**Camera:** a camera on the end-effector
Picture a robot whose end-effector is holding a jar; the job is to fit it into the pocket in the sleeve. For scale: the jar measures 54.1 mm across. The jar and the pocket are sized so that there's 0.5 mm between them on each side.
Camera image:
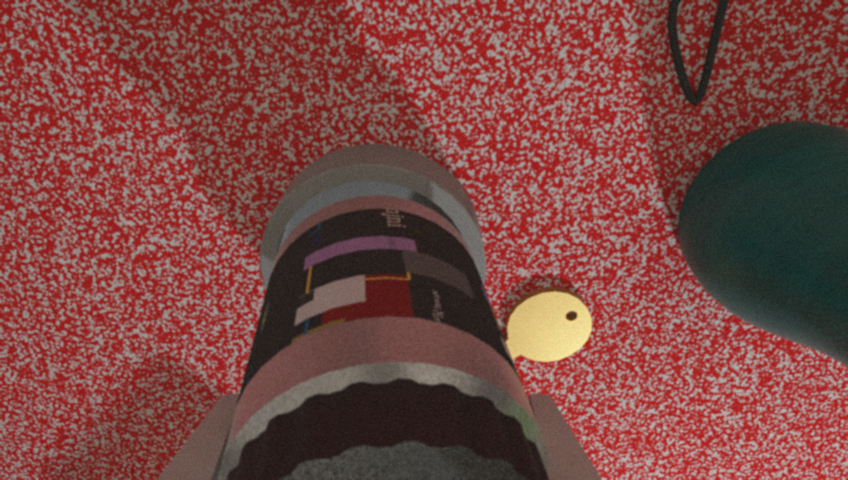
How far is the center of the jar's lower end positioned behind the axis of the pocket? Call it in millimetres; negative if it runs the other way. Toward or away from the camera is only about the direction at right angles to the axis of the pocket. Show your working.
Leading end at x=375, y=287, pocket at x=373, y=271
Gap along the axis ≈ 12.0 mm
Pushed straight in, it lands at x=378, y=265
Its miss has a component of 7.3 px toward the viewer
Scale that way ≈ 3.06 px/mm
Offset = 7.3 / 3.06 = 2.4 mm
Final answer: -2.4
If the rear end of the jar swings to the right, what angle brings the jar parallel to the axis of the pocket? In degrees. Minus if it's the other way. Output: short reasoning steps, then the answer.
Leading end at x=375, y=287
50 mm back along its center line: x=383, y=422
If it were straight, that would be at x=355, y=423
The difference has a component of 27.7 px to the right
At about 5.29 px/mm, that's 27.7 / 5.29 = 5.2 mm
Its rear end leans asin(5.2 / 50) = 6° that way, so its leading end points to the left
Final answer: -6
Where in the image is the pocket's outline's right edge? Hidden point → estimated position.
x=467, y=285
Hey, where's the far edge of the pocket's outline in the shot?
x=361, y=349
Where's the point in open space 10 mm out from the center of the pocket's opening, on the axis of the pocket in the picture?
x=370, y=290
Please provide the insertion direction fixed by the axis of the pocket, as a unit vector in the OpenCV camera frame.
[0.00, -0.44, 0.90]
